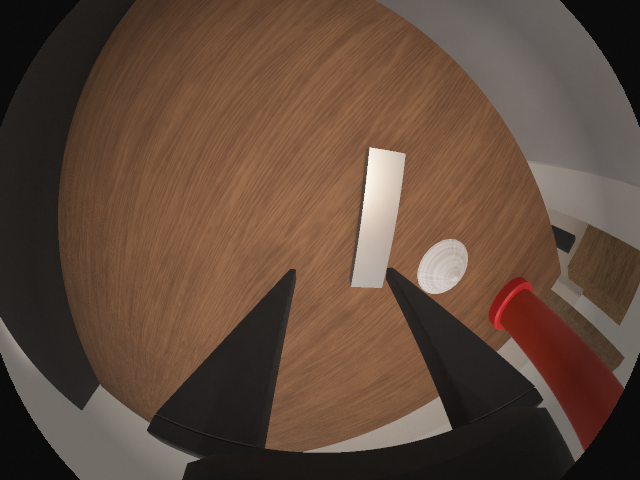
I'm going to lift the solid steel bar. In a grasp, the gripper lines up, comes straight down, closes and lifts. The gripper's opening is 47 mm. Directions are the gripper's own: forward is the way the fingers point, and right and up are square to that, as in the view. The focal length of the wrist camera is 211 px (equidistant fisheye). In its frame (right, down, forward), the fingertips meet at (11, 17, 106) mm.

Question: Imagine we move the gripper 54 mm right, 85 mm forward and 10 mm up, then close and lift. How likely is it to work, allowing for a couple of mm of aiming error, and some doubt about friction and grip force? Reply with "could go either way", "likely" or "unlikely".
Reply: unlikely
